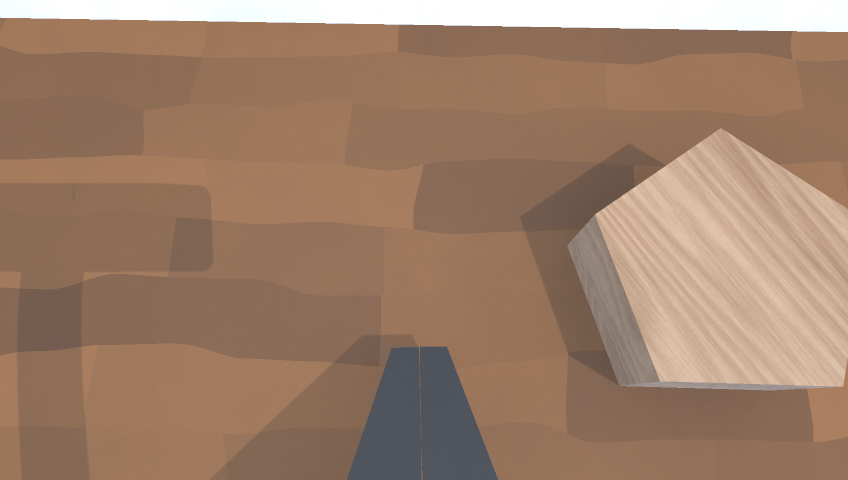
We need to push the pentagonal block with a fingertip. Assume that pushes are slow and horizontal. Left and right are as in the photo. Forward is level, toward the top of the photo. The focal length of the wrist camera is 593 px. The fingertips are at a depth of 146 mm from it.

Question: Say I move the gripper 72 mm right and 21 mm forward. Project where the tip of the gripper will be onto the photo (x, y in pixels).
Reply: (700, 277)

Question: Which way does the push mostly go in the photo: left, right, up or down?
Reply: right

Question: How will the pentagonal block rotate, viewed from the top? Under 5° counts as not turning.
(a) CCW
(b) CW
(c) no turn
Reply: c
